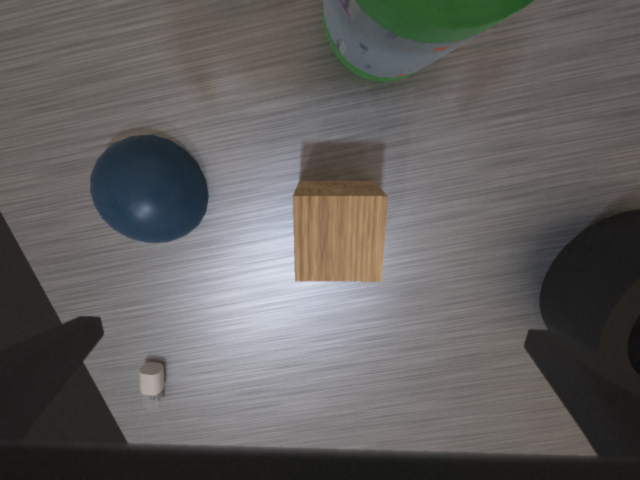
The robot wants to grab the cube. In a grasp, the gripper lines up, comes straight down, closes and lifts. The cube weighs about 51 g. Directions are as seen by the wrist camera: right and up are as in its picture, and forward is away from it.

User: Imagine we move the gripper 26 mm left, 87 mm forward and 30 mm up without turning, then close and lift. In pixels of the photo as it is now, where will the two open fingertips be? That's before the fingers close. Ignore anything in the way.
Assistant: (166, 224) and (370, 230)

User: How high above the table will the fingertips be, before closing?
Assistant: 26 mm

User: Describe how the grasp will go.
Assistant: A finger hits the cube on the way in.

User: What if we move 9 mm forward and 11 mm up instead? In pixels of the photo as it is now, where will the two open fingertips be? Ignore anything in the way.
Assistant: (124, 278) and (505, 290)

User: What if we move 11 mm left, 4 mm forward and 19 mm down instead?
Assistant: (74, 392) and (477, 403)

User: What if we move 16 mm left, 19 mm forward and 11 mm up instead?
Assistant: (92, 275) and (436, 286)
